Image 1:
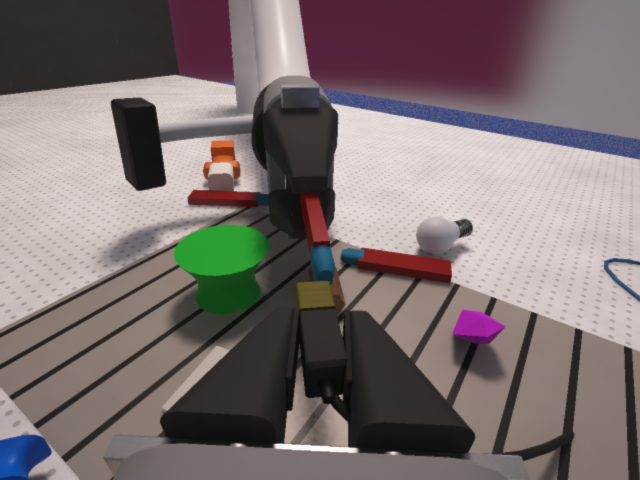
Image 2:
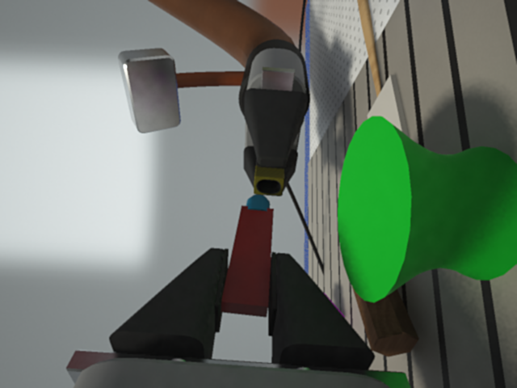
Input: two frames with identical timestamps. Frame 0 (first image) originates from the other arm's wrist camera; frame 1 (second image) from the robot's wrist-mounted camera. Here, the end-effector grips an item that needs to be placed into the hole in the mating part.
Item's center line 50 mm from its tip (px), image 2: [250, 261]
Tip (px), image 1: [325, 278]
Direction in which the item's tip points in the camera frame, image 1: [0.13, 0.58, -0.80]
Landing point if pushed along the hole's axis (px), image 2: [259, 194]
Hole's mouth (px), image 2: [268, 186]
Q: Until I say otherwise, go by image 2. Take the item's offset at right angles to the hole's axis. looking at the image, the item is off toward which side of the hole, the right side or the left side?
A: the left side
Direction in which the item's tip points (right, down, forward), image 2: [0.08, -0.55, 0.83]
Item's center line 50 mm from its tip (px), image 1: [311, 211]
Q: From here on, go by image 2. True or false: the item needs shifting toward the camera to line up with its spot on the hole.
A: True
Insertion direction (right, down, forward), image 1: [0.13, 0.56, -0.82]
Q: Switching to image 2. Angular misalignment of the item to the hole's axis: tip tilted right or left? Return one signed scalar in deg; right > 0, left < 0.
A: 1
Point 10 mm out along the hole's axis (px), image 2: [268, 196]
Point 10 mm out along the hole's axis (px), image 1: [309, 281]
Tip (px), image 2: [258, 198]
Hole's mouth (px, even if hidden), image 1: [312, 298]
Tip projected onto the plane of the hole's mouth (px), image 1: [327, 287]
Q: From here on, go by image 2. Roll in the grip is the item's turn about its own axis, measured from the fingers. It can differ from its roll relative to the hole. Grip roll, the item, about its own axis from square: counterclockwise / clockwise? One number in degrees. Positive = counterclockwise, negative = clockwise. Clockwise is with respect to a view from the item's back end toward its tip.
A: 0
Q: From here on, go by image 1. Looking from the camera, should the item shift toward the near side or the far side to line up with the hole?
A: Far side
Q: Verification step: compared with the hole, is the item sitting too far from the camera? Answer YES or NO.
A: NO
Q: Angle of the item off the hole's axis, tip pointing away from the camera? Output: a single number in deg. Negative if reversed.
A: 1
